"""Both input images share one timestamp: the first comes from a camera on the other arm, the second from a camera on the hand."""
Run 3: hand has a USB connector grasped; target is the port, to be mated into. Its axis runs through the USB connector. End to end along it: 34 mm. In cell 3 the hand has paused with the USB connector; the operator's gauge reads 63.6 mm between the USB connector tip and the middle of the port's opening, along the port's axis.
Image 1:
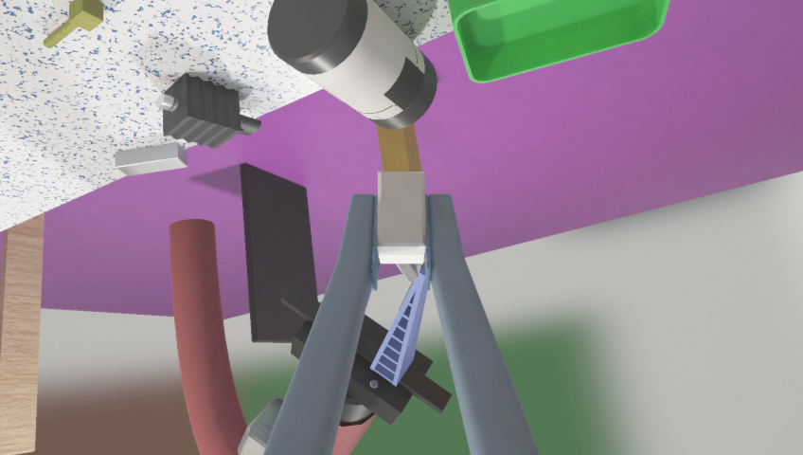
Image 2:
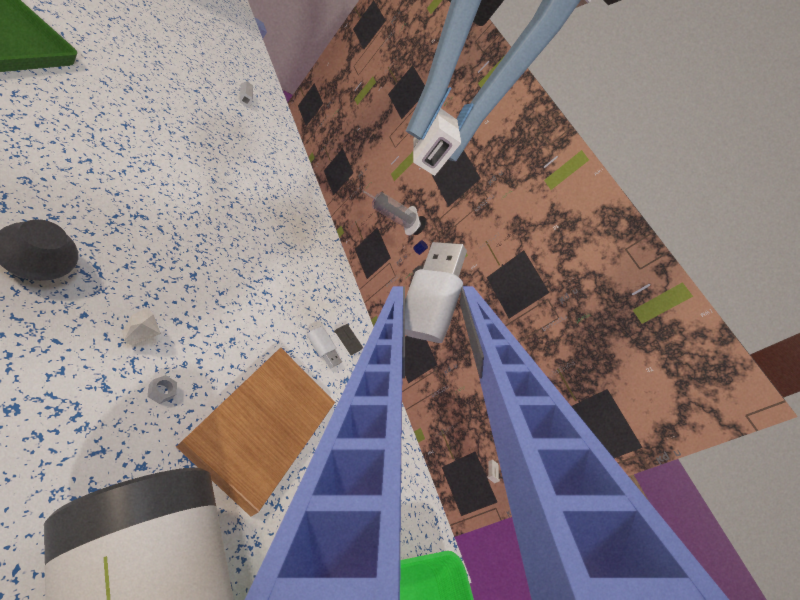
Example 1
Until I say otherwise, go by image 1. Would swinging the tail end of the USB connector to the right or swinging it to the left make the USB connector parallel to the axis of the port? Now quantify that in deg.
right, 2°
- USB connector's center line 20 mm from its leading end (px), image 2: [431, 297]

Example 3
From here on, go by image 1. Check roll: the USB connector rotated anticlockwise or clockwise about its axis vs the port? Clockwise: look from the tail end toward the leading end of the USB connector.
clockwise

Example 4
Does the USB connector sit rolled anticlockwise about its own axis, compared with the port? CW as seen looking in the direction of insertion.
no
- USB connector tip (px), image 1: [406, 268]
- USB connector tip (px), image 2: [449, 246]
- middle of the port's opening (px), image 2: [436, 153]
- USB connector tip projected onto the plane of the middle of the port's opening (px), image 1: [408, 231]
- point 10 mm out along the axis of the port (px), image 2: [437, 164]
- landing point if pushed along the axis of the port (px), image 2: [440, 154]
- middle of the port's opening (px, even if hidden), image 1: [401, 230]
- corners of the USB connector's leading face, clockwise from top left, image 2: [432, 241], [463, 243], [467, 250], [437, 248]
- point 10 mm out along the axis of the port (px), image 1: [401, 238]

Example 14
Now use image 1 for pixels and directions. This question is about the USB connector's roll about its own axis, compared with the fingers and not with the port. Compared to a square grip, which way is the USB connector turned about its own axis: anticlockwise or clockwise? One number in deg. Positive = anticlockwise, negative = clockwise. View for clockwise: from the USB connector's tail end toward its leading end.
28

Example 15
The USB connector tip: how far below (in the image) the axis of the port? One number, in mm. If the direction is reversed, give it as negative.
0.3

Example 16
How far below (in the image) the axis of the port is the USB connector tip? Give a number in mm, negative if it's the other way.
0.3
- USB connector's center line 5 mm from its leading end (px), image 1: [405, 264]

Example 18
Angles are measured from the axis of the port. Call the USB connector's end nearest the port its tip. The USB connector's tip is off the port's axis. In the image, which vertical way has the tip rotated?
Down

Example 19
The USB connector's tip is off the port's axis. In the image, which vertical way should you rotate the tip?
Up
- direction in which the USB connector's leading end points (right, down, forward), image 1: [0.04, 0.29, -0.95]
